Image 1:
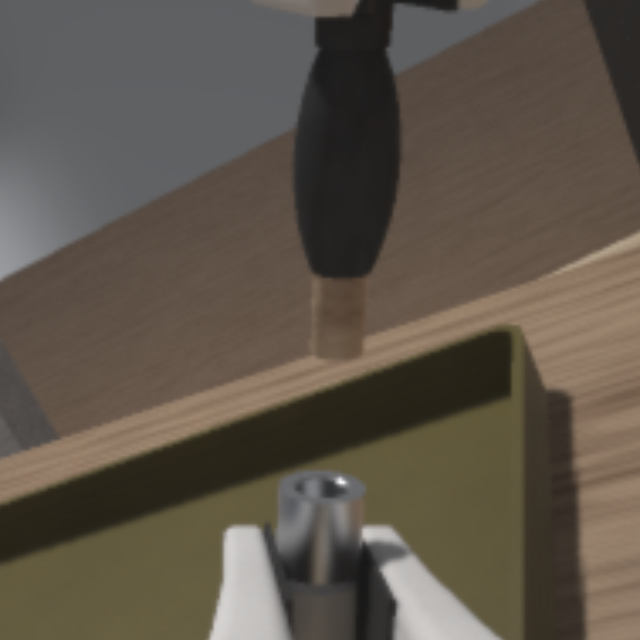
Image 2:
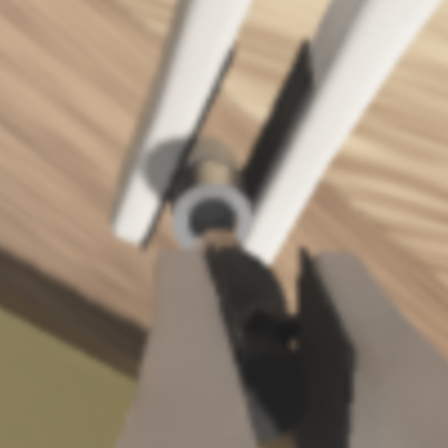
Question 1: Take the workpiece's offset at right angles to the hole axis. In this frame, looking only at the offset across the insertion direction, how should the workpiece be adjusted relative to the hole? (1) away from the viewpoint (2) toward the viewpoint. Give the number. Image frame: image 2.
1
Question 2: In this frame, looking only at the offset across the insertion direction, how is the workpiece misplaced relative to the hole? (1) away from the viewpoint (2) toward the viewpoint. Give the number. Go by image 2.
2
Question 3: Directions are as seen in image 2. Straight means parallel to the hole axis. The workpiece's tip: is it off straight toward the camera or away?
Away, by 2°.
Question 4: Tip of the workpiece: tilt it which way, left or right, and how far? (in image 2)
2° to the right
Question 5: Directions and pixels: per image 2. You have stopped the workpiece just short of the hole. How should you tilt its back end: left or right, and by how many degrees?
Left, 2°
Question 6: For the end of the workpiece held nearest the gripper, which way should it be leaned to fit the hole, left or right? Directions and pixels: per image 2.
left
